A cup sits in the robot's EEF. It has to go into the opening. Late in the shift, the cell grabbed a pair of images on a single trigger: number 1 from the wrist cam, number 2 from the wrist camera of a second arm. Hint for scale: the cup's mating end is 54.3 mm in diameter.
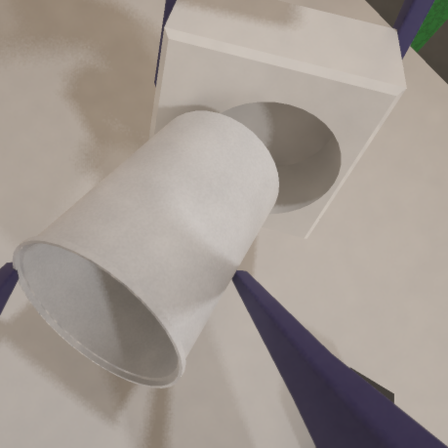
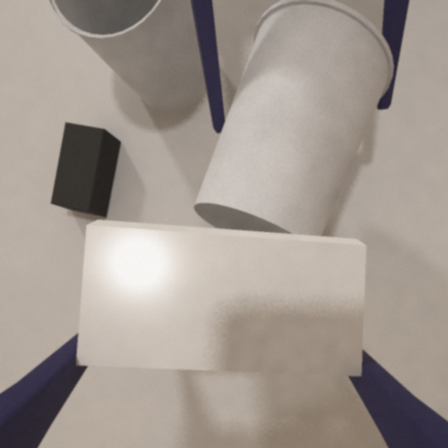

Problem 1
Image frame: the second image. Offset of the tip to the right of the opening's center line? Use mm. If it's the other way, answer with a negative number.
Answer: +18.6
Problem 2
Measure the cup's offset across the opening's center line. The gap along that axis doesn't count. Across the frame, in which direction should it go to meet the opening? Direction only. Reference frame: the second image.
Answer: left
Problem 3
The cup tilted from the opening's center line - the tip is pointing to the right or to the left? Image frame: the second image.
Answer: left
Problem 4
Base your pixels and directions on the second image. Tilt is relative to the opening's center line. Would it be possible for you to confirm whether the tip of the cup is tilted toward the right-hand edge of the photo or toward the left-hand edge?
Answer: It is tilted toward the left-hand edge.
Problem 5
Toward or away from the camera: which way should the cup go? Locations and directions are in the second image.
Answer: Toward the camera
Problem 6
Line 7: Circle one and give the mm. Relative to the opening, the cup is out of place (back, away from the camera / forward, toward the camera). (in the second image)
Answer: Back, away from the camera, 3.0 mm
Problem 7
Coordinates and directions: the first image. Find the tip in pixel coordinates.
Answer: (214, 172)
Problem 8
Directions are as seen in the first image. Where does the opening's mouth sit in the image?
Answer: (263, 164)
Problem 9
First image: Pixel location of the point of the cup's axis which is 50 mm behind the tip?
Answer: (148, 252)
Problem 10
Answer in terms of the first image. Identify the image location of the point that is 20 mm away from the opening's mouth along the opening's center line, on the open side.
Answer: (258, 198)
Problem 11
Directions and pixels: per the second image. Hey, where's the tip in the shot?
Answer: (253, 232)
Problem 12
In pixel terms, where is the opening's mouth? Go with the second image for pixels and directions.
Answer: (207, 251)
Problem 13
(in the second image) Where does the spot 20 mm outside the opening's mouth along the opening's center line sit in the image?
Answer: (210, 203)
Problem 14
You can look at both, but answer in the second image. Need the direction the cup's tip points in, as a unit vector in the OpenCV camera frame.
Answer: [-0.37, 0.93, -0.06]
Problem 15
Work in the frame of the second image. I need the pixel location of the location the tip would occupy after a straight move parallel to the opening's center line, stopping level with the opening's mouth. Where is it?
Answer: (252, 255)
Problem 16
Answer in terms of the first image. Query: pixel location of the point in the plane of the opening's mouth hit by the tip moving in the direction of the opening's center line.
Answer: (218, 157)
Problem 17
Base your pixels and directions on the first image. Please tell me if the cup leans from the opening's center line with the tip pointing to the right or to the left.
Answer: right
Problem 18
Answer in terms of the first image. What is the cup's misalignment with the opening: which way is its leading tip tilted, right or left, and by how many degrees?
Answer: Right, 18 degrees
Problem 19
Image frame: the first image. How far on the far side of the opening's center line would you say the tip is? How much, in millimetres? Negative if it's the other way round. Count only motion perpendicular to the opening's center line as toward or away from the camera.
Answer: -0.2
